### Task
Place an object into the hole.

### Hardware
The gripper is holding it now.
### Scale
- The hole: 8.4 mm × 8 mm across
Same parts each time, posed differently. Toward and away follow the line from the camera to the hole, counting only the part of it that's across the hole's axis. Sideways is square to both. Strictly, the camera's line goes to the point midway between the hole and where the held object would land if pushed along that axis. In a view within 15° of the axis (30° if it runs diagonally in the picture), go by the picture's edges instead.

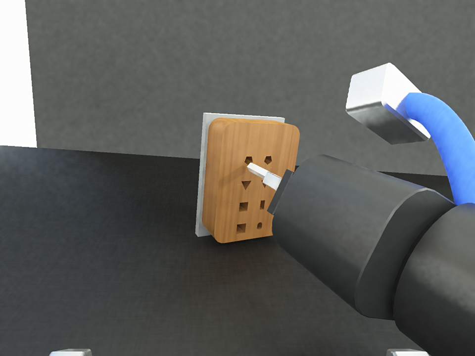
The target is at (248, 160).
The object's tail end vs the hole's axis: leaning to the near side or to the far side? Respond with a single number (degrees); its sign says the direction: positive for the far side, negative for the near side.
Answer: 0
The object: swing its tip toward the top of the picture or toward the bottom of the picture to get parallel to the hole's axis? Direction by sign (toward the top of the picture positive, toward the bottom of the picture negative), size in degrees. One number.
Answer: 0
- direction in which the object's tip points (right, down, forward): [-0.46, -0.29, 0.84]

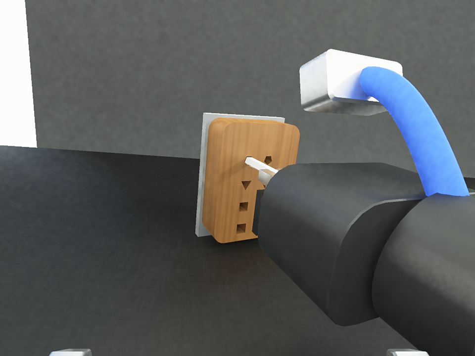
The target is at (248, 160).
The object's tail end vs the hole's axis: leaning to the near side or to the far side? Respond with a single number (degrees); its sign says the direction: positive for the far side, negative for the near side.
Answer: -2
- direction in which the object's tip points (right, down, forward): [-0.42, -0.29, 0.86]

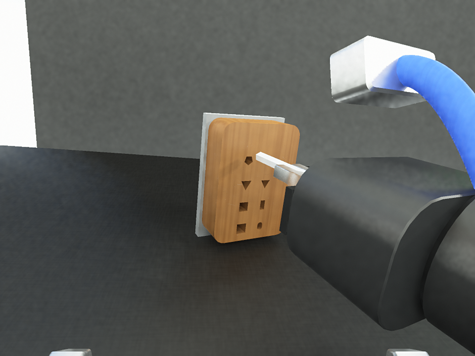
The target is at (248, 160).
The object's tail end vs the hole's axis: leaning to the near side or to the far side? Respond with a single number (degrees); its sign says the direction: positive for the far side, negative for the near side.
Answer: 0
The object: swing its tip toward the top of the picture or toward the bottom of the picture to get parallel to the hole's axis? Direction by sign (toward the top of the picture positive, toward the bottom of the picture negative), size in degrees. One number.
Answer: 0
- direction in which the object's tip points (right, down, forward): [-0.46, -0.29, 0.84]

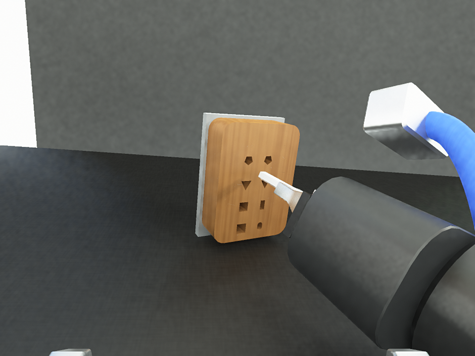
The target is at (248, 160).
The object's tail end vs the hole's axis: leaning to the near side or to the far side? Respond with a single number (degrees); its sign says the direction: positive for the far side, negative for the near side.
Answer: -2
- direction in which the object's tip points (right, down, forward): [-0.43, -0.29, 0.85]

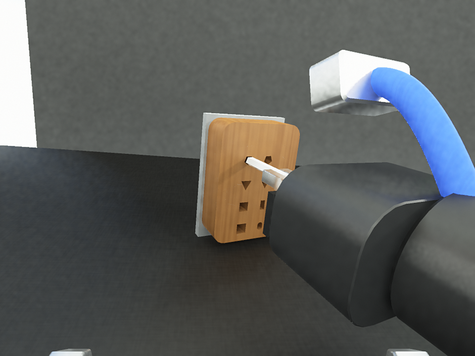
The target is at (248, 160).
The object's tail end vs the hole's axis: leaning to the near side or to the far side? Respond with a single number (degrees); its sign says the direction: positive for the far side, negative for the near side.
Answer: 0
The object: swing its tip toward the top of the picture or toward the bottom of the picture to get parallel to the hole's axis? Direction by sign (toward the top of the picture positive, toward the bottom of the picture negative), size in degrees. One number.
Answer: 0
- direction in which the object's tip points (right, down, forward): [-0.46, -0.29, 0.84]

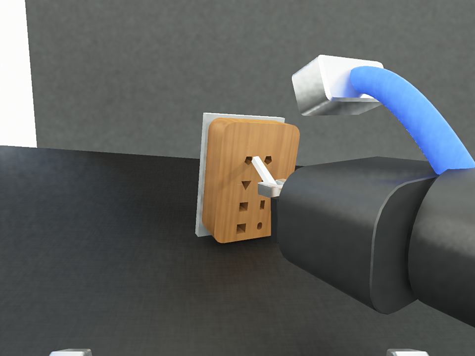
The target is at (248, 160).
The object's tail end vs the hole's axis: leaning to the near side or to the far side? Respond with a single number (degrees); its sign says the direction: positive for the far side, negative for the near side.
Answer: 0
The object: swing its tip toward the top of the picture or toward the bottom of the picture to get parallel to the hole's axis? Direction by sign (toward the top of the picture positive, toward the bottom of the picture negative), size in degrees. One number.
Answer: -19
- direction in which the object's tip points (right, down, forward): [-0.29, -0.56, 0.77]

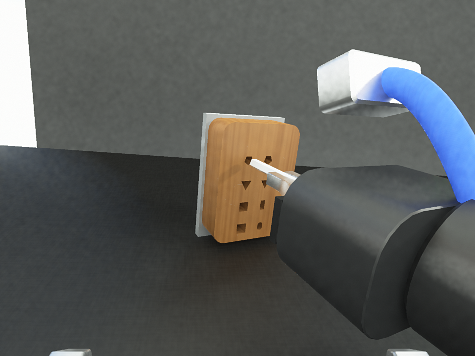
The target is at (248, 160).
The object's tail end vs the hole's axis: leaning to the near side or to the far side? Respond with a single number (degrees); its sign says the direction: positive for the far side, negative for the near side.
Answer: 0
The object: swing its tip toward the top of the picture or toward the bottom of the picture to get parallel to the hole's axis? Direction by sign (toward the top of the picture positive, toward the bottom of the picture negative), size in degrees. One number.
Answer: 0
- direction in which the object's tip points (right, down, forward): [-0.46, -0.29, 0.84]

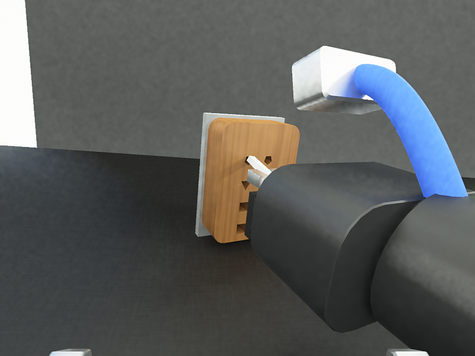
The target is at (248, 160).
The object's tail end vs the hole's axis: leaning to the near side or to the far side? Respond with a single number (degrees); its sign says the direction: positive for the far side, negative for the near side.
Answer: -12
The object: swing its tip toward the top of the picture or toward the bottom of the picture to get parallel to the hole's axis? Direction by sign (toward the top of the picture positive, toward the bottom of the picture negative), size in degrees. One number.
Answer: -7
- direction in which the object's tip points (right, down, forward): [-0.23, -0.31, 0.92]
